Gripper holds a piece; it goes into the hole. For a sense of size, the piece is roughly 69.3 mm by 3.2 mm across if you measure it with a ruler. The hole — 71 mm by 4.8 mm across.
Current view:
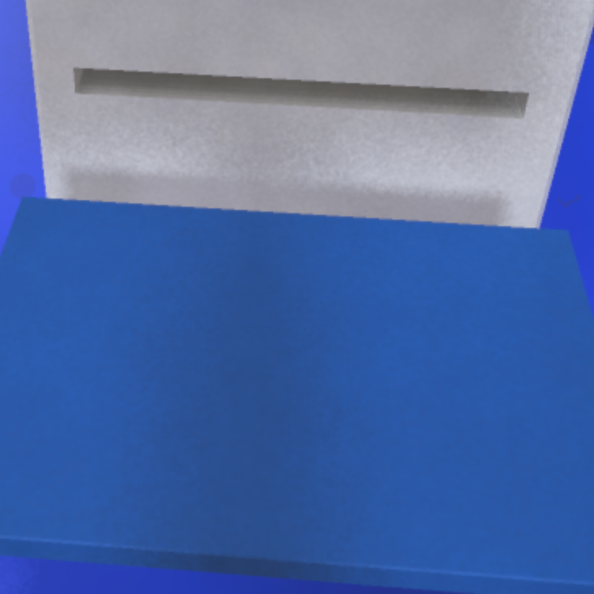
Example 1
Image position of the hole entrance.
[297, 93]
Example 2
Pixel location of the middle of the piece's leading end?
[290, 221]
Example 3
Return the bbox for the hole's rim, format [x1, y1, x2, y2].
[73, 67, 529, 118]
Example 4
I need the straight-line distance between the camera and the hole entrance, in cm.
16.7 cm
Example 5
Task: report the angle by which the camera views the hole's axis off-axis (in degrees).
31
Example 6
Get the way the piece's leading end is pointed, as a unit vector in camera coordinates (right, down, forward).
[0.08, -0.62, 0.78]
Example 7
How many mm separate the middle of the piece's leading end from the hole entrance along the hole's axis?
37 mm
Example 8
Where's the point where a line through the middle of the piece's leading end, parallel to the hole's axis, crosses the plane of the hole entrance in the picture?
[296, 75]
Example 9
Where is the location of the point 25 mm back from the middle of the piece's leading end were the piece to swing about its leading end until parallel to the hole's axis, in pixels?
[285, 363]
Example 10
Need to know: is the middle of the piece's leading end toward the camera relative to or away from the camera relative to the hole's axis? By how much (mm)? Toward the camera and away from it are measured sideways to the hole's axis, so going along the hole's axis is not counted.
3 mm toward
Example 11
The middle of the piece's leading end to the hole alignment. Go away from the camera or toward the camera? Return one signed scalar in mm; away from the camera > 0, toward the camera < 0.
+3
